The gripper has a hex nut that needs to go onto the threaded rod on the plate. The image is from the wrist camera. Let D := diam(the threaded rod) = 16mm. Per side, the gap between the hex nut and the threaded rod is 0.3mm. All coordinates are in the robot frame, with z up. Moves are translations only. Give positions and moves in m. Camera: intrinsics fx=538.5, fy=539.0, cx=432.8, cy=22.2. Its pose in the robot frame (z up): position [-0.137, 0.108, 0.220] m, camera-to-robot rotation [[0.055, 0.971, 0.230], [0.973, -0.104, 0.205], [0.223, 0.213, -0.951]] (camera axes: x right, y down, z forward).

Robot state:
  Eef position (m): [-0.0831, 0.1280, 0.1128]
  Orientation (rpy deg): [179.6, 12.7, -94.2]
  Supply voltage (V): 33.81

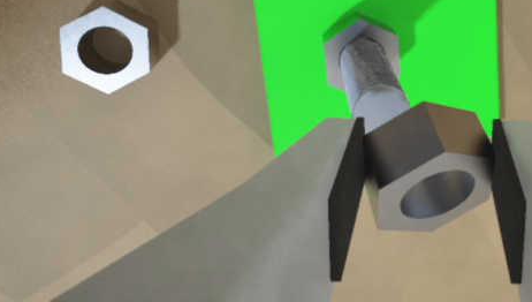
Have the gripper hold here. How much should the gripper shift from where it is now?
[0.0000, 0.0000, 0.0000]
